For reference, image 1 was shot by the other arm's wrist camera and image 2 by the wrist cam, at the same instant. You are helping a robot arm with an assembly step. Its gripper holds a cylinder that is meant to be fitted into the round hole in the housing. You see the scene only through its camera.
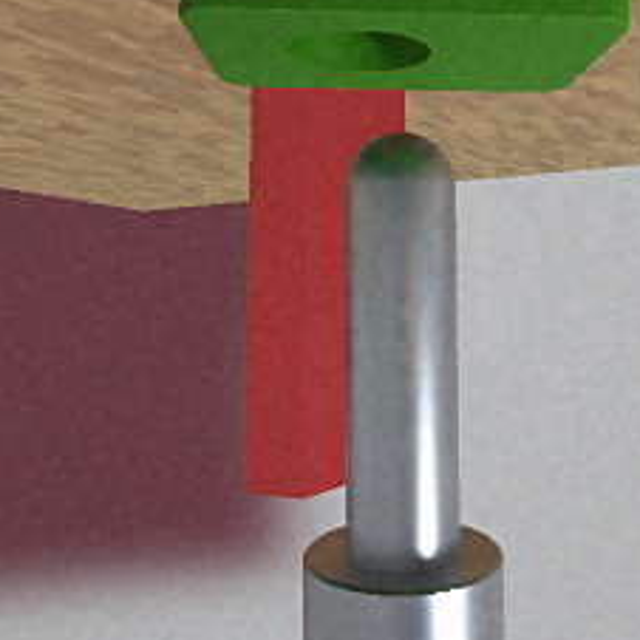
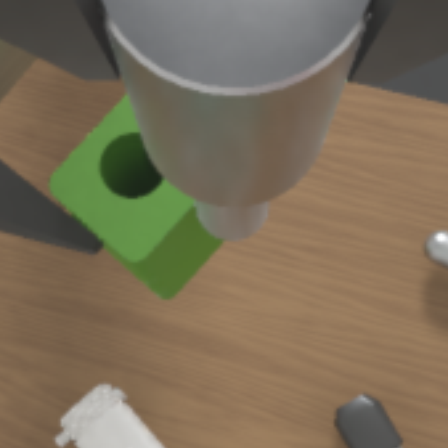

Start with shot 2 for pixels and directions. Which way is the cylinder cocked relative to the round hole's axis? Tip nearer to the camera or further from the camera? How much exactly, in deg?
Further, 1.9°
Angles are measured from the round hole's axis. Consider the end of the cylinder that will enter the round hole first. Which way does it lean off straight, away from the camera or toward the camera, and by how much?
Away from the camera, 1.9°
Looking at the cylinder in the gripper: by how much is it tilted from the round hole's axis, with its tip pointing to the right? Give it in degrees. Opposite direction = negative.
-2.1
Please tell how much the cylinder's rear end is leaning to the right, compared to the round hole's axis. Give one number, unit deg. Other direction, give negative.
2.1
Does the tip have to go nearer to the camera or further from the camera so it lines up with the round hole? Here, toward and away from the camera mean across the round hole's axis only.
Further
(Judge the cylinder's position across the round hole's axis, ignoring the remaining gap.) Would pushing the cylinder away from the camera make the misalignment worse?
No
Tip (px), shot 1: (400, 133)
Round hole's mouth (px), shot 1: (359, 52)
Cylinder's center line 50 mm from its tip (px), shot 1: (402, 494)
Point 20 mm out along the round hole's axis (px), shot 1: (357, 235)
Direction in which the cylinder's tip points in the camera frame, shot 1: [-0.01, -1.00, 0.05]
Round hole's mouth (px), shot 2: (133, 165)
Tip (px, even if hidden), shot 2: (232, 213)
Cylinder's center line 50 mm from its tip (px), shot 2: (233, 135)
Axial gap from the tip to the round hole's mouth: 4.0 mm
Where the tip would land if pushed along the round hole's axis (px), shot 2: (233, 217)
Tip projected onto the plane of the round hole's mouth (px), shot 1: (400, 104)
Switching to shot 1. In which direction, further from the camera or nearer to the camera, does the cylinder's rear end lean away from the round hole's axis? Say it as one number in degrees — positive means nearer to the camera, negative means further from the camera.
-2.7
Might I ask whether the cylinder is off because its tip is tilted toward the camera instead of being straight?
Yes
